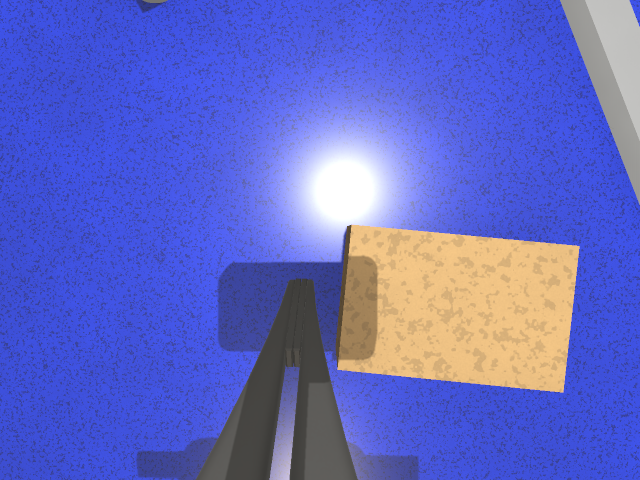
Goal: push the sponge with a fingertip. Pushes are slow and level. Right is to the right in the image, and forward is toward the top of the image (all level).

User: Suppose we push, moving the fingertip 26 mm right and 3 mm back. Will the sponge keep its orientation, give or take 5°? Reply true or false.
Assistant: true

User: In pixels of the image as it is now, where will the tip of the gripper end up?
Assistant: (361, 293)

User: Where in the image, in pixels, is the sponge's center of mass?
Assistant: (445, 301)

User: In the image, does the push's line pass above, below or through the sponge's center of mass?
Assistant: Through it

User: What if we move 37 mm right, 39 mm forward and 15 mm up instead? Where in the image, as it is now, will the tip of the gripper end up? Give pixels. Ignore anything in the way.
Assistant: (394, 191)

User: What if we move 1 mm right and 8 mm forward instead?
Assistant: (303, 267)

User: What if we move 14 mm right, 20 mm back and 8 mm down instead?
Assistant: (332, 325)

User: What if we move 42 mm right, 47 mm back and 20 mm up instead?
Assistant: (409, 421)
